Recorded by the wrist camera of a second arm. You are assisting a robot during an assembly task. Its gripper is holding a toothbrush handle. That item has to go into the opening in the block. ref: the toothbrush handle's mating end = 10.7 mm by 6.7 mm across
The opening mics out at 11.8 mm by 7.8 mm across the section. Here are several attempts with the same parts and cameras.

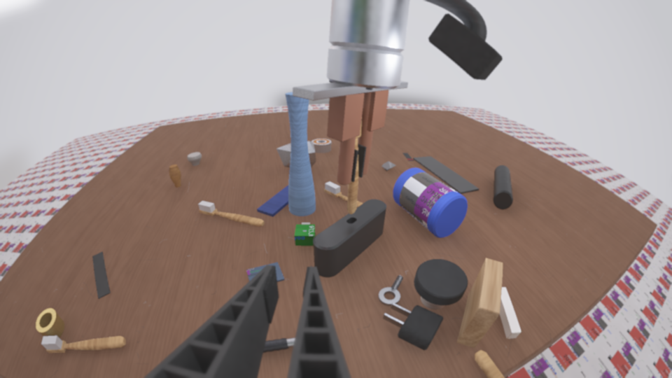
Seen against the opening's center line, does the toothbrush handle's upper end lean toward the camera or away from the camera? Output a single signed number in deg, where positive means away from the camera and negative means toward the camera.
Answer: 0
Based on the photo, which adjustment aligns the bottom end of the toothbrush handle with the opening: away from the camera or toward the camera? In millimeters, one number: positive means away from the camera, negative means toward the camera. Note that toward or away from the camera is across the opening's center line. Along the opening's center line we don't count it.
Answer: 0
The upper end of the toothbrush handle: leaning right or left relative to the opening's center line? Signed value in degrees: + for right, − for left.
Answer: 0
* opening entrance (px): [351, 220]
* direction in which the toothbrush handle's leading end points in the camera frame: [-0.01, 0.89, 0.46]

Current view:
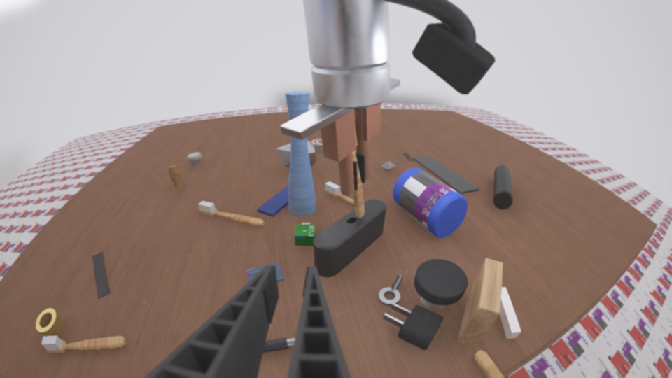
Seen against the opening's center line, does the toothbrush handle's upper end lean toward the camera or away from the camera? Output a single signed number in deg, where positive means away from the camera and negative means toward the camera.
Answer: -4
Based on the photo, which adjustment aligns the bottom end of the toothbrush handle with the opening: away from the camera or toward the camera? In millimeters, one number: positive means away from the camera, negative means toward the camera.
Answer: -7
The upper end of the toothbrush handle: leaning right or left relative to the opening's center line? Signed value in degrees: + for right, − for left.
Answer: -9
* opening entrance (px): [351, 220]
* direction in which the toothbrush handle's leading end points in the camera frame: [0.15, 0.85, 0.51]

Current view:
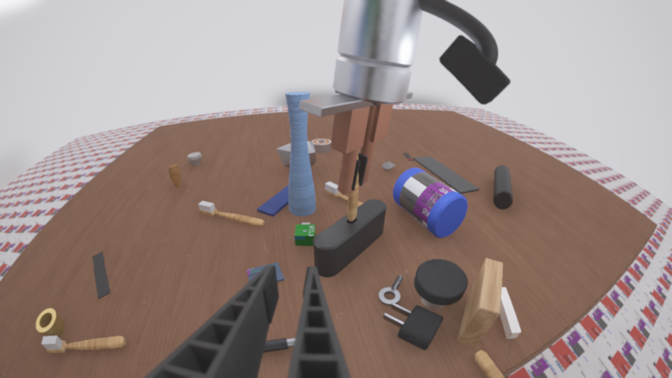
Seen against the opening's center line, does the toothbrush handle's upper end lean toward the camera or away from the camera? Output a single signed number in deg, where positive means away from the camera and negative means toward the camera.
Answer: 0
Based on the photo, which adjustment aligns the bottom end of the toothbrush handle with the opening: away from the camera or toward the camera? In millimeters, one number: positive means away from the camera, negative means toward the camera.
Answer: 0
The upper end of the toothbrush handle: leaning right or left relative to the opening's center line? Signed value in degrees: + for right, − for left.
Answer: 0
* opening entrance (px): [351, 220]
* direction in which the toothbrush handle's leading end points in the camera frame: [-0.01, 0.89, 0.46]

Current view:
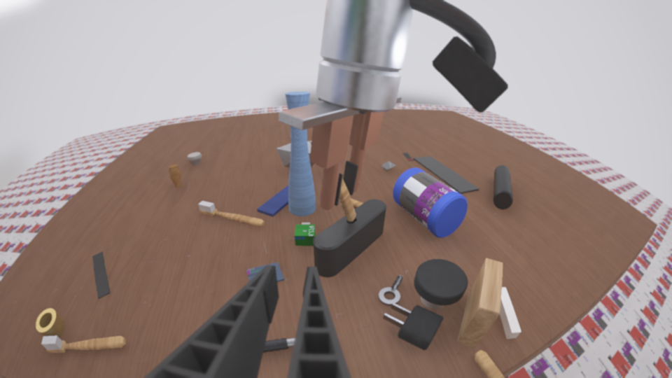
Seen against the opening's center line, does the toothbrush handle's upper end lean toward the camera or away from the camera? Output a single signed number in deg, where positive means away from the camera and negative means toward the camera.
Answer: -21
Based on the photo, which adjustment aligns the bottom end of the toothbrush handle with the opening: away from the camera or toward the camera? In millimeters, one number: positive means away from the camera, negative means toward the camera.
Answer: 0
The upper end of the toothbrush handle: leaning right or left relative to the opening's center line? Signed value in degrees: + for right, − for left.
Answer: -13
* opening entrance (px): [351, 220]
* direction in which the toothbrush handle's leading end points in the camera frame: [0.25, 0.65, 0.72]

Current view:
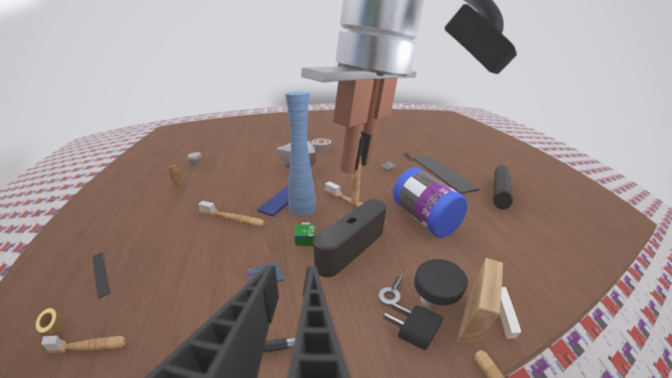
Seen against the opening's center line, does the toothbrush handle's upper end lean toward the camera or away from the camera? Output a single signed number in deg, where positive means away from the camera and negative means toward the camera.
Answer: 0
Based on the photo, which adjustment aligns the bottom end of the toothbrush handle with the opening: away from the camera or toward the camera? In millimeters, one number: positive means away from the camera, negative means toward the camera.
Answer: +2
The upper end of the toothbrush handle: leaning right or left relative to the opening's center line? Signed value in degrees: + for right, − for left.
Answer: 0
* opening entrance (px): [351, 220]
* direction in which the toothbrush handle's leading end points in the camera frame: [-0.01, 0.89, 0.46]

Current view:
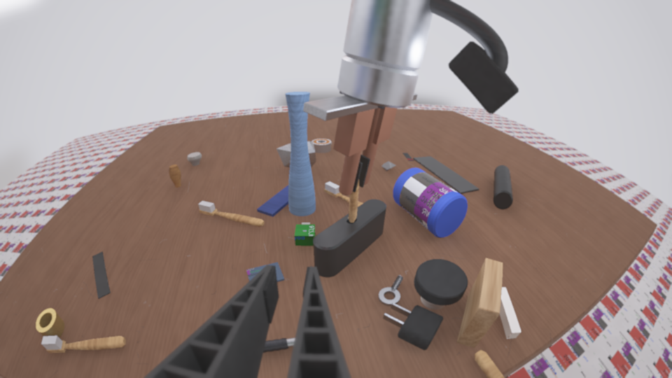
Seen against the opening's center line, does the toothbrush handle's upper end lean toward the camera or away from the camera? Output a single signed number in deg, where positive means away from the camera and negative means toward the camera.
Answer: 0
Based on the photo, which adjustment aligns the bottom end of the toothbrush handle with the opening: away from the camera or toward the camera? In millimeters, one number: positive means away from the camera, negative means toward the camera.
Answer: +2
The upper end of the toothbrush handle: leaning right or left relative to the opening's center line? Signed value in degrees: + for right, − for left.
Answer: +1
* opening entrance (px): [351, 220]
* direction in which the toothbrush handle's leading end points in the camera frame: [-0.02, 0.88, 0.47]

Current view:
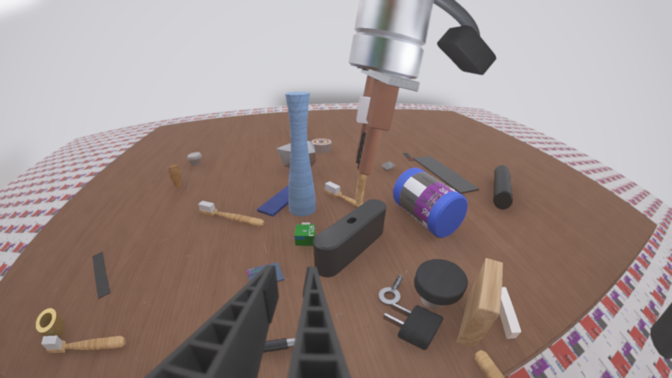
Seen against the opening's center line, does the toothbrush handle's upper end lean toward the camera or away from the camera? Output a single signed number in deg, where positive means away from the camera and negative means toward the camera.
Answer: +3
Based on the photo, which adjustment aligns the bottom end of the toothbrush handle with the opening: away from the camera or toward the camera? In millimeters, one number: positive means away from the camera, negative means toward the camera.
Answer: -2
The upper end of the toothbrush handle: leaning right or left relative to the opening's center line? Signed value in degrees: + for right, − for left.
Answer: +5
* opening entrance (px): [351, 220]
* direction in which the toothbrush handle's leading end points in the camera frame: [-0.09, 0.90, 0.42]

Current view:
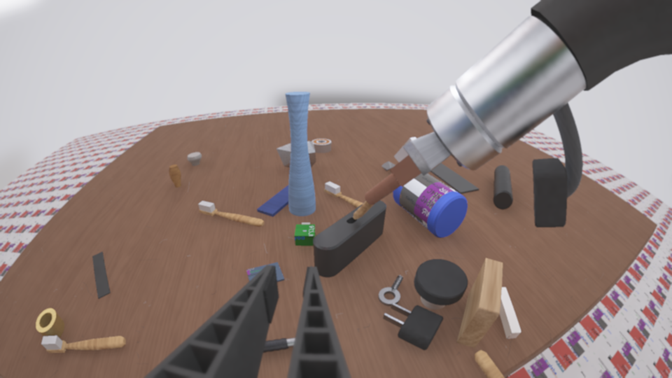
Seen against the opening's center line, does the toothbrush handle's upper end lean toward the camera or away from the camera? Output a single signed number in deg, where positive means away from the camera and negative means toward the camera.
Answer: -16
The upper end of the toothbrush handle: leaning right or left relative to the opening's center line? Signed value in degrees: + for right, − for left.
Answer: +29
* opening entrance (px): [351, 220]
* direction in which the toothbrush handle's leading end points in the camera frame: [-0.46, 0.60, 0.65]
